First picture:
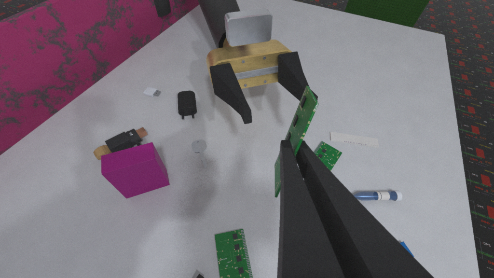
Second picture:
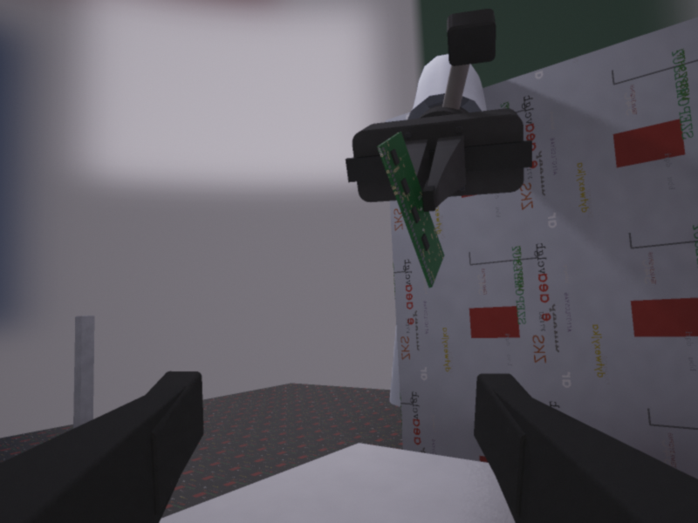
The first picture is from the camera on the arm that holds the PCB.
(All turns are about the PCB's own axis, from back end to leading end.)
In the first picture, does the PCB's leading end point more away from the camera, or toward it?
Away
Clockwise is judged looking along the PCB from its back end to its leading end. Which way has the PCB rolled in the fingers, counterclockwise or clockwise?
Clockwise
